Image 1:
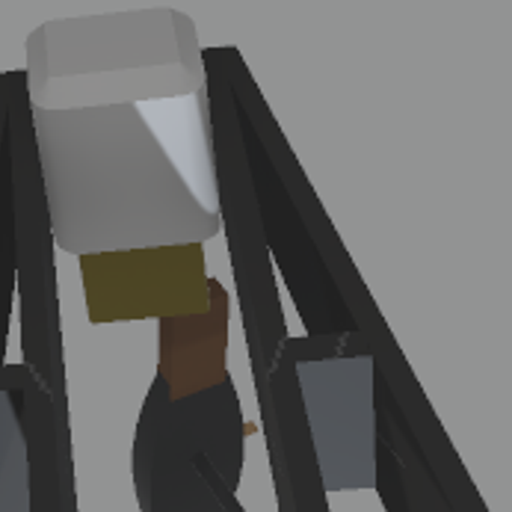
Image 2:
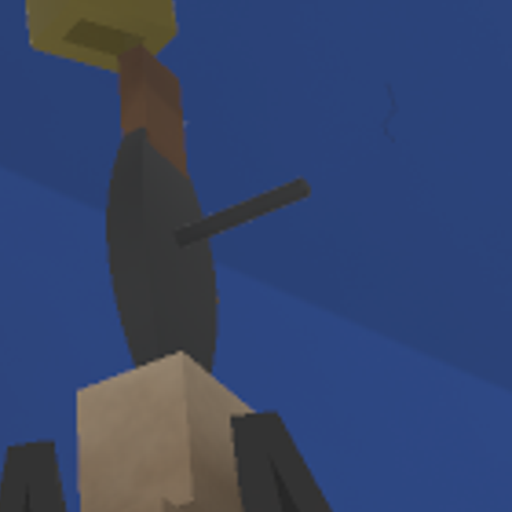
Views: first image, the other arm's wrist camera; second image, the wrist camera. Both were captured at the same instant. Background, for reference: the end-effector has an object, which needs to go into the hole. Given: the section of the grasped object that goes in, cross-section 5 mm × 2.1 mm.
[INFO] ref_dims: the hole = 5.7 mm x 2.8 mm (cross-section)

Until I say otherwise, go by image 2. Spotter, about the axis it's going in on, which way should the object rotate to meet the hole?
Counterclockwise
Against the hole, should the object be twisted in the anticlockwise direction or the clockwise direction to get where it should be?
anticlockwise
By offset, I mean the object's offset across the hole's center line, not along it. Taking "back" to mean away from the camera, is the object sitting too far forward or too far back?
too far back
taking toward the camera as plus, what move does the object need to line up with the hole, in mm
+2 mm
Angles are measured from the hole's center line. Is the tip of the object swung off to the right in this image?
Yes.
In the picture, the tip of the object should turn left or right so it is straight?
left
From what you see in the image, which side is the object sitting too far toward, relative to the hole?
The right
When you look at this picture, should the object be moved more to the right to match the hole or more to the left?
left
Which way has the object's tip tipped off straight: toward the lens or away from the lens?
Away from the lens, by 6°.
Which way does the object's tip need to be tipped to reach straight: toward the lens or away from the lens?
Toward the lens, by 6°.
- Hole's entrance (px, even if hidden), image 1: [145, 285]
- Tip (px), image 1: [194, 294]
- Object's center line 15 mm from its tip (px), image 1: [189, 433]
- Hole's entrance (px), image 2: [104, 39]
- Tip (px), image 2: [148, 66]
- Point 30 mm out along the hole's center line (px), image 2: [159, 419]
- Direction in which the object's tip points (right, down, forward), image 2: [0.05, -0.72, 0.69]
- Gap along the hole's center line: 1 mm
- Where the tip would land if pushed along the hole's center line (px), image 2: [146, 51]
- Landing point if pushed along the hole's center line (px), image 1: [193, 281]
